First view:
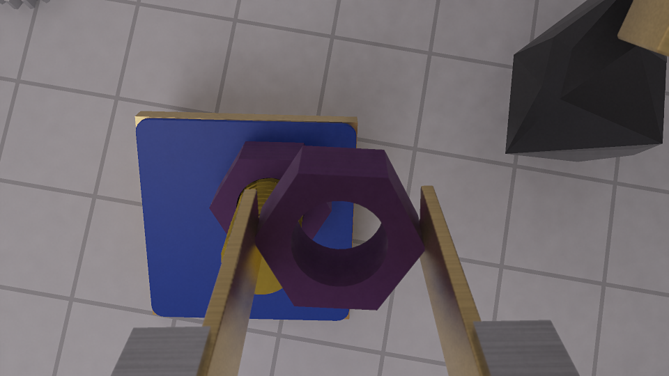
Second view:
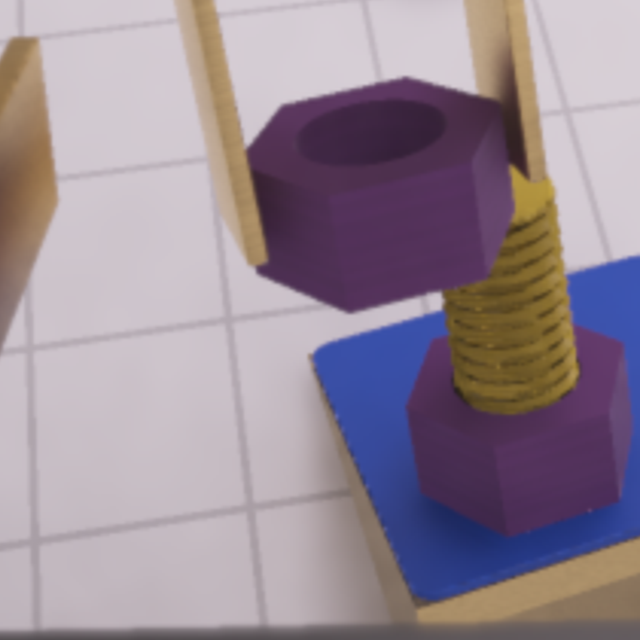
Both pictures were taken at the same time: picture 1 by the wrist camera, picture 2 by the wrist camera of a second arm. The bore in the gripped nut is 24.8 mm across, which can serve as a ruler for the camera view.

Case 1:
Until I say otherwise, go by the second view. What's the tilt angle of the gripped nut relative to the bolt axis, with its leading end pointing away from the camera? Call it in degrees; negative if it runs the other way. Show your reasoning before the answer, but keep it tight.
If it were straight, the gripped nut would be seen about 60° from end-on
It's seen about 62° from end-on
Its tail end leans 62 - 60 = 2° farther from the camera, so its leading end points closer to the camera
=> -2
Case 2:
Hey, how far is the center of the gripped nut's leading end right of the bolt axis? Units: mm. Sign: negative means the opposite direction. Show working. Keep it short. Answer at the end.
Leading end at (388, 243), bolt at (489, 188)
Gap along the axis ≈ 6.9 mm
Pushed straight on, it lands at (394, 279)
Its miss has a component of 108.1 px left
Scale that way ≈ 5.76 px/mm
Offset = 108.1 / 5.76 = 18.8 mm
=> -18.8
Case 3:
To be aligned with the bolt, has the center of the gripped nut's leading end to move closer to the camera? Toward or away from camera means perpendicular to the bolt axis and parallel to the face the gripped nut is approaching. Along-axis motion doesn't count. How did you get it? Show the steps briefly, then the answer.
The second view: leading end at (388, 243), bolt at (489, 188)
The first view: leading end at (340, 210), bolt at (258, 263)
Let g be the gap along the axis, d the offset away from the second view's camera, and s the offset to the right in the second view
s ≈ -18.8 mm
In the second view it looks -6.7 mm out along the axis: 0.88 g + 0.47 d + 0.02 s = -6.7
In the first view it looks -19.2 mm out along the axis: 0.49 g + 0.87 d - 0.02 s = -19.2
Solving: g = 6.9 mm, d = -26.4 mm
=> no
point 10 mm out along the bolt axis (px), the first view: (254, 279)
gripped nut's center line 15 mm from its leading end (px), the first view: (339, 235)
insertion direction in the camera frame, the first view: [0.00, -0.38, 0.93]
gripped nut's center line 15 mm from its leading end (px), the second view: (375, 161)
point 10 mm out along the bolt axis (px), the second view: (482, 139)
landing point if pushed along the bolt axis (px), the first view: (339, 201)
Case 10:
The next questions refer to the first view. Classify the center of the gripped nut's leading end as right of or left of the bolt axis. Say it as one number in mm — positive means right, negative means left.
22.1
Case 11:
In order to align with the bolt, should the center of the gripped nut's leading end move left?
yes
